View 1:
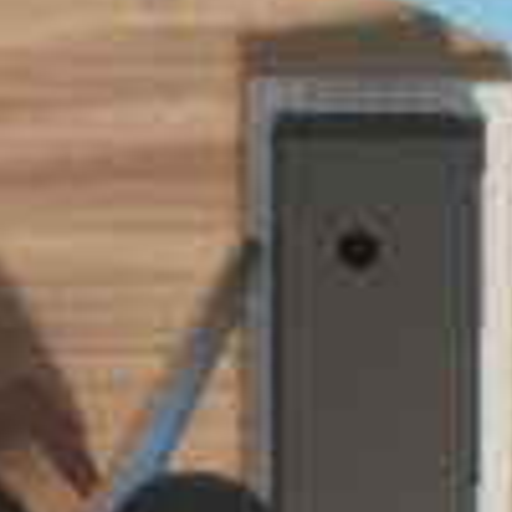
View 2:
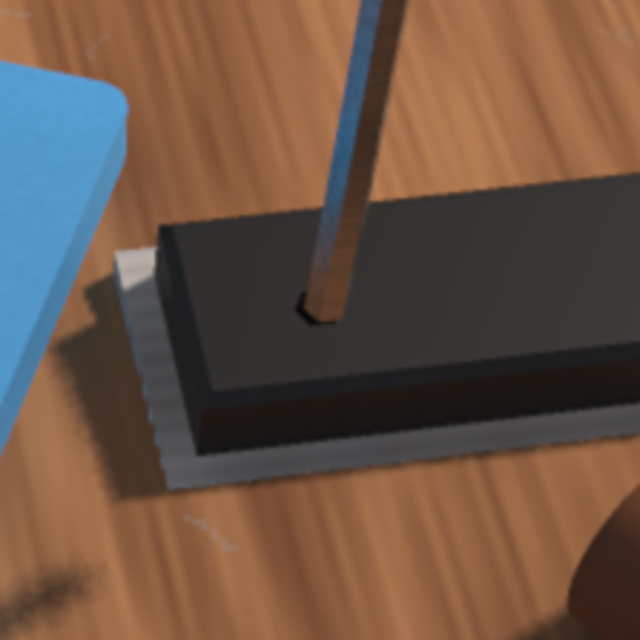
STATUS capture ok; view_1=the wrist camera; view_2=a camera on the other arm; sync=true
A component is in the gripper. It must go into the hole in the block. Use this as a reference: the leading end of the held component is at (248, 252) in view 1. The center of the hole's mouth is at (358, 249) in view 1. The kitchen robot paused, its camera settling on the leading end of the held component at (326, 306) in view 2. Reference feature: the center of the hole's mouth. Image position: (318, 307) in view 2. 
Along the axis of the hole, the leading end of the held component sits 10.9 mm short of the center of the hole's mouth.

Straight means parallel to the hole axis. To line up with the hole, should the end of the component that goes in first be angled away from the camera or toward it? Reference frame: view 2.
toward

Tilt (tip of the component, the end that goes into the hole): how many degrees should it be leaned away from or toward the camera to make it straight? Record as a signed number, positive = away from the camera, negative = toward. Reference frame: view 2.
-1.7°

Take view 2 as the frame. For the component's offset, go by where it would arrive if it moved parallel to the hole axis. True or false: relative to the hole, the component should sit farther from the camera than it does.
True

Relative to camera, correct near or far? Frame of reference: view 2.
Far

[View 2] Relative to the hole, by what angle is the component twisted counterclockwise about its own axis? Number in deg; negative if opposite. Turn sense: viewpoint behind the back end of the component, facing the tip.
0.0

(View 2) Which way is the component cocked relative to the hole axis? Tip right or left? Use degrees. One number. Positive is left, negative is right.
0.7

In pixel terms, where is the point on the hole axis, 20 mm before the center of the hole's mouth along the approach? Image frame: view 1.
(343, 315)

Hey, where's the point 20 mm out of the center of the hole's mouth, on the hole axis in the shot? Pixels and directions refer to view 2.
(348, 130)

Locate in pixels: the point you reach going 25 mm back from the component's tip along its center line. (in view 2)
(371, 71)

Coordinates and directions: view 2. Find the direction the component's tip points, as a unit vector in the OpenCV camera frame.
[-0.04, 0.49, 0.87]

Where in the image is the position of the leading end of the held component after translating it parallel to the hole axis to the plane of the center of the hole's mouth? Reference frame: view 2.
(310, 397)

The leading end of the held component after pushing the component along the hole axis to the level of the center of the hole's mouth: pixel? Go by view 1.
(261, 220)
